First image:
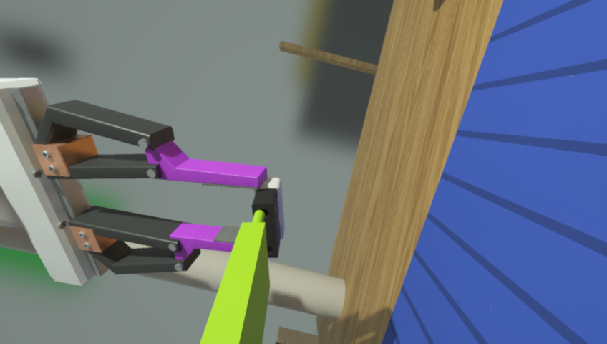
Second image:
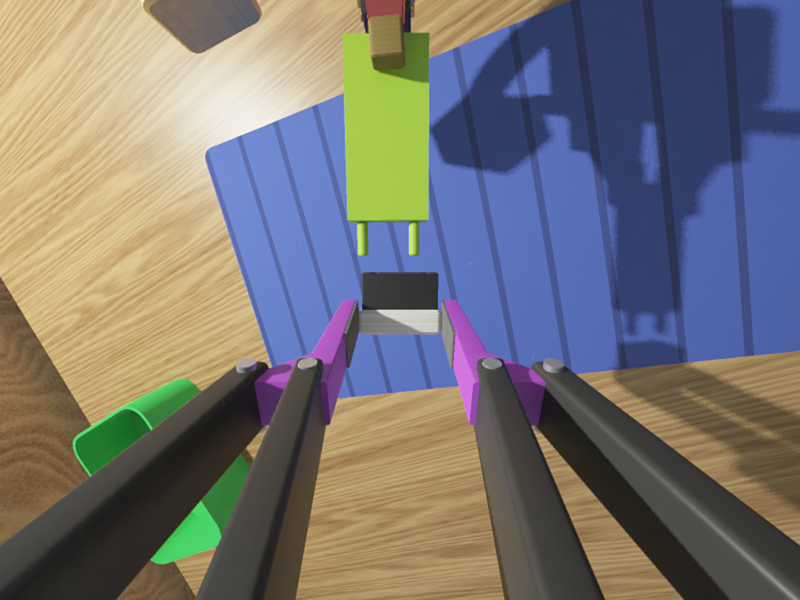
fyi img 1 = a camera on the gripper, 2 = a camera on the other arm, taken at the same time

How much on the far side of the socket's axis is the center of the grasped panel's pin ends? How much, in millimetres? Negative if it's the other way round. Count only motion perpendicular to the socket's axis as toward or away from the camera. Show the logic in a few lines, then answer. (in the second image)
The second image: tip at (388, 255), socket at (400, 272)
The first image: tip at (261, 233), socket at (265, 232)
Let g be the gap along the axis, d the offset away from the second image's camera, and s the offset to the right in the second image
s ≈ -4.5 mm
In the second image it looks 6.8 mm out along the axis: 1.0 g + 0.07 d = 6.8
In the first image it looks -1.5 mm across the axis (right is positive): 0.96 d + 0.26 s = -1.5
Solving: g = 6.8 mm, d = -0.3 mm
So: -0.3
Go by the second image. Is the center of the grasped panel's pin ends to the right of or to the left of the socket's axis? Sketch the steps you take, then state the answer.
Tip at (388, 255), socket at (400, 272)
Gap along the axis ≈ 6.8 mm
Pushed straight in, it lands at (388, 273)
Its miss has a component of 11.1 px to the left
Scale that way ≈ 2.5 px/mm
Offset = 11.1 / 2.5 = 4.4 mm
So: Left
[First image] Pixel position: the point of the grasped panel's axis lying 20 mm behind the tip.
(254, 268)
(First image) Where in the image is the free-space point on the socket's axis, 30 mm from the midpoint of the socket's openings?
(254, 284)
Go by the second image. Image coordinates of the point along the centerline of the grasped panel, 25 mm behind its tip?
(388, 190)
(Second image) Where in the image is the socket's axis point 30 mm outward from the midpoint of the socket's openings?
(400, 195)
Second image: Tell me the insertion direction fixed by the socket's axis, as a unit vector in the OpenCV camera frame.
[0.00, 0.99, 0.15]
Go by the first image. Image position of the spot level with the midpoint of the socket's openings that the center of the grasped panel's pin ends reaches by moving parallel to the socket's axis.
(263, 224)
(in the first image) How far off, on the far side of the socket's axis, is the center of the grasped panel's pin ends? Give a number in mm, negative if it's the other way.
-4.2
